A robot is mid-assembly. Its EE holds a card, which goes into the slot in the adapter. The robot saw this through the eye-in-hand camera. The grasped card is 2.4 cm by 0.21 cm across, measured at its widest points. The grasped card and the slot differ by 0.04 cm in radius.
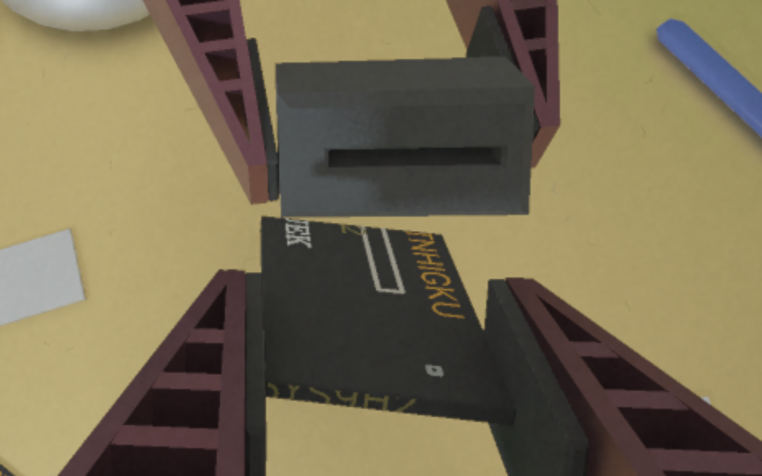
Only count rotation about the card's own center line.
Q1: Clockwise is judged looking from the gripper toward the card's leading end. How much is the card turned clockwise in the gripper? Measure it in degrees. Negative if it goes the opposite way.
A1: 5
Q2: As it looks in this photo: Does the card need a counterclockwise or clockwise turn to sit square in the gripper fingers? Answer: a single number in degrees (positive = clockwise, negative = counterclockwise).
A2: -5
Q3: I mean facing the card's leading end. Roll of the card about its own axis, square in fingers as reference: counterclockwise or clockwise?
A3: counterclockwise
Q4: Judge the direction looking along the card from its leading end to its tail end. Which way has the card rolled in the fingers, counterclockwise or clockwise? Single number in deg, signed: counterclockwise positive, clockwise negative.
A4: 5
